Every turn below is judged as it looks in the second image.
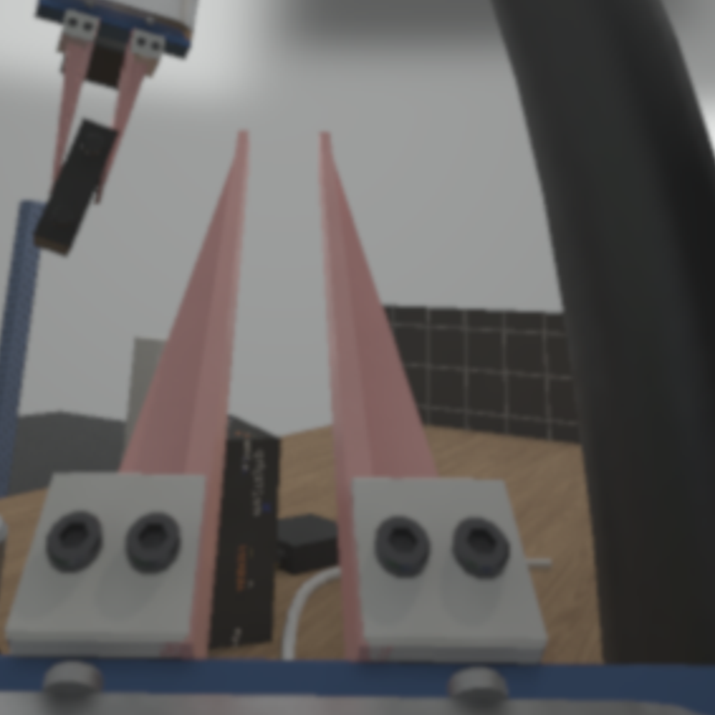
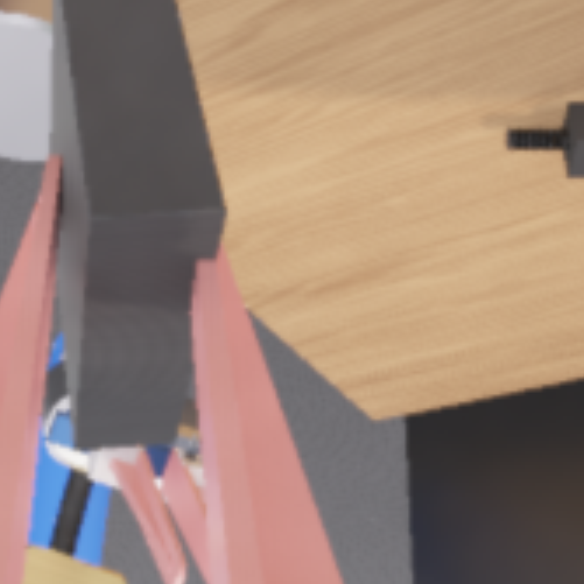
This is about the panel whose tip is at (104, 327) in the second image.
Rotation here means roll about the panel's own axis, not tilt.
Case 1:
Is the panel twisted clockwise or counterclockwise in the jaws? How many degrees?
counterclockwise, 8 degrees
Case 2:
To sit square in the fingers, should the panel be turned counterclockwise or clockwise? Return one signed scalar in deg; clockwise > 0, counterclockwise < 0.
8
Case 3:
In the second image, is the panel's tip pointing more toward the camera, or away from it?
away
